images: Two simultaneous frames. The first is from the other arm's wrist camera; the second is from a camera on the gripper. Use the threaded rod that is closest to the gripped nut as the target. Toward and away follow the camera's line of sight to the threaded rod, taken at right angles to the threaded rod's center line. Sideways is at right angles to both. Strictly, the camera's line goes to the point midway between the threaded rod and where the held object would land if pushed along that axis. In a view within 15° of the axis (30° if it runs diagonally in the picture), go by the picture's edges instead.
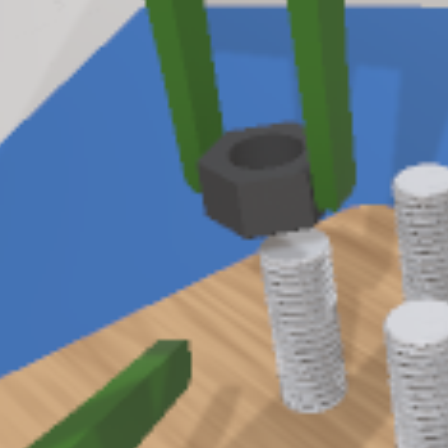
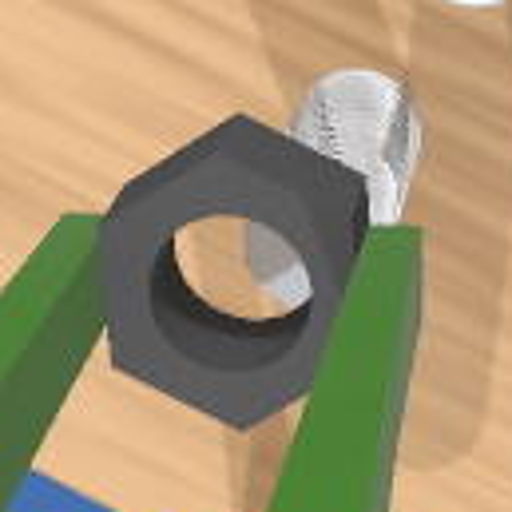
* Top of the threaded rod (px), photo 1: [293, 243]
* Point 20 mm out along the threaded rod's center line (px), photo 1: [275, 111]
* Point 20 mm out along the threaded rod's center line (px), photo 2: [265, 368]
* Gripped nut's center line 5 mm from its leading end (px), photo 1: [268, 174]
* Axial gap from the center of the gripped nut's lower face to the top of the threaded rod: 4.5 mm
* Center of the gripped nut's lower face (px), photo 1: [273, 206]
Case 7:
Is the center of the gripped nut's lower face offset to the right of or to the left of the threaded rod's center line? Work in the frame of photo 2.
Left
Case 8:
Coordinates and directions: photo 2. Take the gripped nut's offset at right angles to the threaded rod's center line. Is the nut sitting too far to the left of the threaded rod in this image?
Yes
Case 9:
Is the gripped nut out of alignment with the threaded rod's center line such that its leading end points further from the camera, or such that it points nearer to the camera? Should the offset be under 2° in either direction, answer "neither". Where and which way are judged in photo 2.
neither
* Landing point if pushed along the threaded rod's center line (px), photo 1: [277, 234]
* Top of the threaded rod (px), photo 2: [313, 246]
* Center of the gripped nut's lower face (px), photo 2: [251, 245]
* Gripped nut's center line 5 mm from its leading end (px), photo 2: [238, 273]
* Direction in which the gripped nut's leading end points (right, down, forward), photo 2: [0.12, -0.21, 0.97]
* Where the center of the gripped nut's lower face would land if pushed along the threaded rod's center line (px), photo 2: [262, 221]
